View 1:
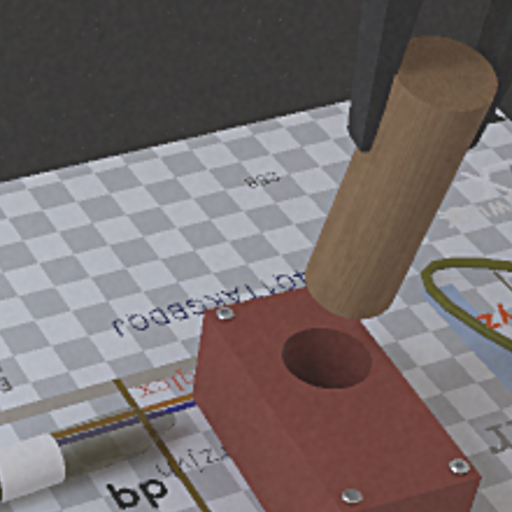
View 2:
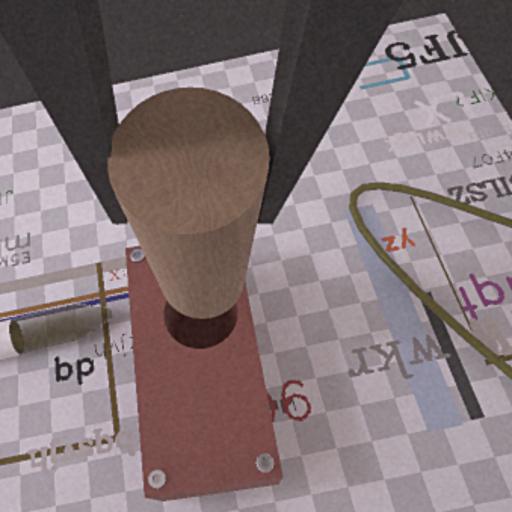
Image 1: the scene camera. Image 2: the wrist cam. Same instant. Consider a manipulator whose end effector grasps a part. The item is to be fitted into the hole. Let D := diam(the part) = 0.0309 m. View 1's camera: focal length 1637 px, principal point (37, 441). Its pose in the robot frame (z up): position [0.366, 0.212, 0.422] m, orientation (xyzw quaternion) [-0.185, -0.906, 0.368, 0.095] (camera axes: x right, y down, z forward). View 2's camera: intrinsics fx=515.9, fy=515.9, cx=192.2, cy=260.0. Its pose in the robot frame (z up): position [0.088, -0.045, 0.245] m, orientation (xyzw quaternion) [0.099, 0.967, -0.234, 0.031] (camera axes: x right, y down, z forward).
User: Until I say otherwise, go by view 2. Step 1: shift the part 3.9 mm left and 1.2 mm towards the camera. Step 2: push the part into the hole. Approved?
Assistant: Not yet. Tilt the part's rear end 11° away from the camera, pivoting on its tip. Then make that move, and slide it straight in.

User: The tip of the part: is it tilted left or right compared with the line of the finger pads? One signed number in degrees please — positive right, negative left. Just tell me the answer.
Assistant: 3
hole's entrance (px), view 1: (326, 357)
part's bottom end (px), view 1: (349, 283)
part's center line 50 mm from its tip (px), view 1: (397, 179)
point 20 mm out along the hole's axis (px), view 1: (336, 314)
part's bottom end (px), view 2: (202, 276)
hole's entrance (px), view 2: (200, 312)
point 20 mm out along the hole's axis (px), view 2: (195, 294)
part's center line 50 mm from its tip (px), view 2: (196, 232)
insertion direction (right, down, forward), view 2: [0.11, 0.45, 0.89]
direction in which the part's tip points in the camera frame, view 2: [0.05, 0.27, 0.96]
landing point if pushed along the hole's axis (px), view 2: (209, 307)
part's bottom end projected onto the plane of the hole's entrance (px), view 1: (334, 352)
